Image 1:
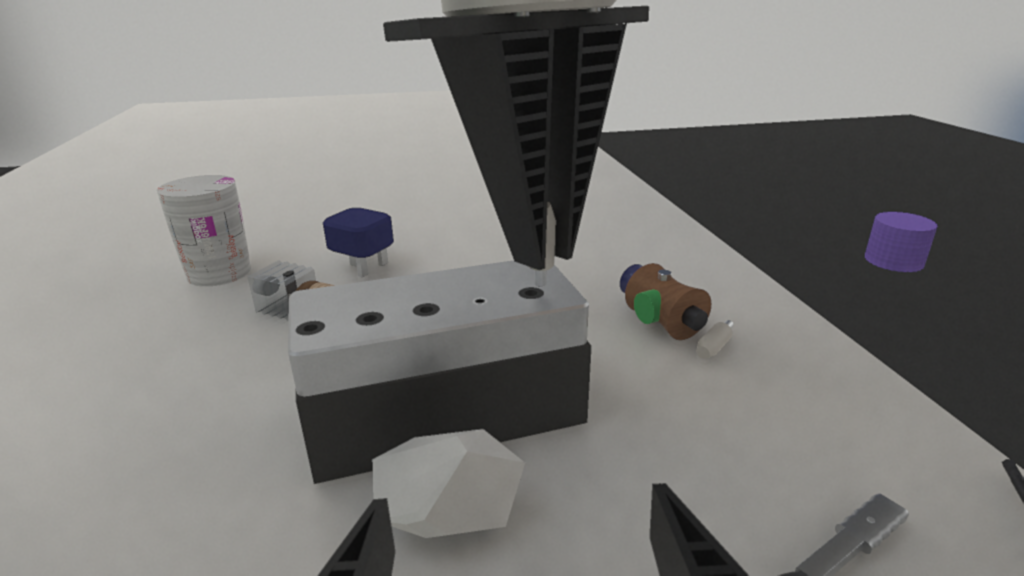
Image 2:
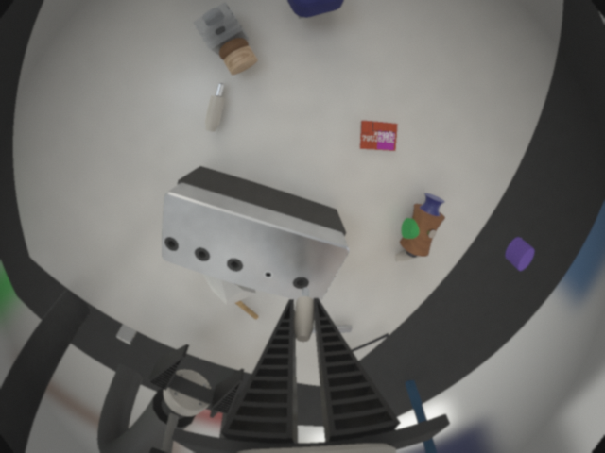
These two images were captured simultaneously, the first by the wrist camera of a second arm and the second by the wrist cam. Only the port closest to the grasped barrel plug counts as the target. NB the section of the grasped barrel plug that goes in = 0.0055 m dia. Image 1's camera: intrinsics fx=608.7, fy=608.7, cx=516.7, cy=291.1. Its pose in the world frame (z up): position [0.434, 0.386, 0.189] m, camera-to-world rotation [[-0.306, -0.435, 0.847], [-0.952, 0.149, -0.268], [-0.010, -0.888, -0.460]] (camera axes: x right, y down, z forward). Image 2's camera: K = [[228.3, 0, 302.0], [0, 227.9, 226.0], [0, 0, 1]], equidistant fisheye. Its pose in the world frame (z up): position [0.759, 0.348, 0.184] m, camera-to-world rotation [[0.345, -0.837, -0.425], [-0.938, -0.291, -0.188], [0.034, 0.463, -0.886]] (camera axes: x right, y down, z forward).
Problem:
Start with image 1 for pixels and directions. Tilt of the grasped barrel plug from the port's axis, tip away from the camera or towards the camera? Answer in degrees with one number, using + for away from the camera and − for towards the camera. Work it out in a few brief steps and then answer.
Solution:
If it were straight, the grasped barrel plug would be seen about 63° from end-on
It's seen about 56° from end-on
Its tail end leans 63 - 56 = 7° towards the camera, so its tip points away from the camera
Final answer: 7
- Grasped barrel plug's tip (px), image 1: [540, 284]
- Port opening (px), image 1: [531, 293]
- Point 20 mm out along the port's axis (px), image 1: [531, 251]
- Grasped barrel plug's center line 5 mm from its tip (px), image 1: [540, 275]
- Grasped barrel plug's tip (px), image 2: [305, 289]
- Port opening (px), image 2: [300, 283]
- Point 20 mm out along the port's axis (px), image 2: [301, 303]
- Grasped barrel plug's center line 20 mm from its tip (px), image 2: [304, 312]
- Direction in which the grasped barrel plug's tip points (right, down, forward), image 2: [0.05, -0.55, 0.83]
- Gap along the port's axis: 4.0 mm
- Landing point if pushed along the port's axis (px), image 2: [305, 285]
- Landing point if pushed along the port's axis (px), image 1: [540, 292]
